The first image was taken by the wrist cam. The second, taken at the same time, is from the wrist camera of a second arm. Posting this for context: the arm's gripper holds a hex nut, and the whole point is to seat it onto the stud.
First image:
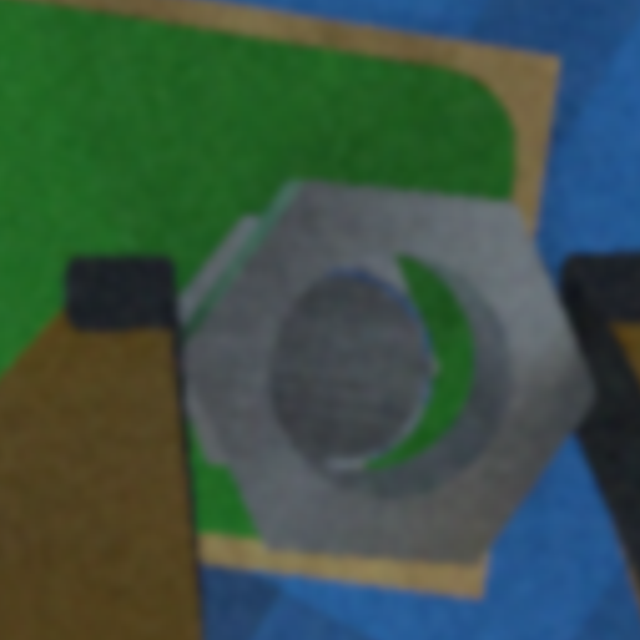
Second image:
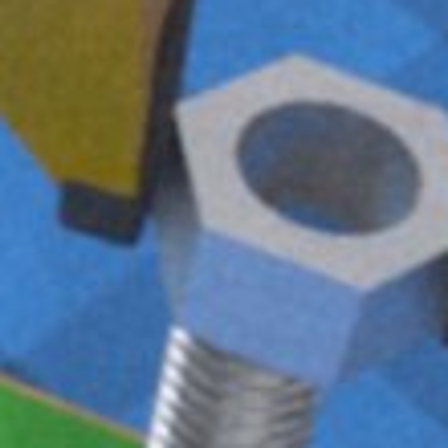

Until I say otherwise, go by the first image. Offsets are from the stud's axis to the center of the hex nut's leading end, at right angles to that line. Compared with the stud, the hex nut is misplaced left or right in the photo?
Right
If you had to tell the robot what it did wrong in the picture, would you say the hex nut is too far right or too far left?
I'd say it's too far right.
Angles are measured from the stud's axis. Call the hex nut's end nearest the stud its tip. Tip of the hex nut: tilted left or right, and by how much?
Left by 3°
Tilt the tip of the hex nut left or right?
Right
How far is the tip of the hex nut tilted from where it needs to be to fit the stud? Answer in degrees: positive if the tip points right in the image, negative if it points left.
-3°
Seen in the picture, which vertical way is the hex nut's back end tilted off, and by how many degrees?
Down, 3°
